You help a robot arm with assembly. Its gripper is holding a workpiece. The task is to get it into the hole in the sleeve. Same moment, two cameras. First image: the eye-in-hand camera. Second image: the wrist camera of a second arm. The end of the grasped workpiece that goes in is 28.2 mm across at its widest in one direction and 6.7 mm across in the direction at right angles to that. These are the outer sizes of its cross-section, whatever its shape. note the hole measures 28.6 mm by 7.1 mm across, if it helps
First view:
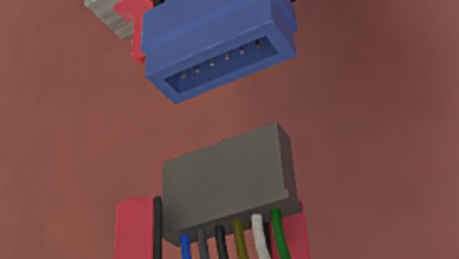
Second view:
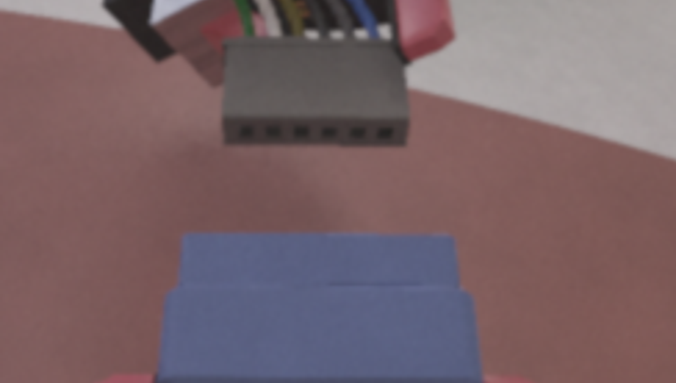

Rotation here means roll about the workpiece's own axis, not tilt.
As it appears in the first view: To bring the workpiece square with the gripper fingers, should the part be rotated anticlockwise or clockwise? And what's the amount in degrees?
clockwise, 32°
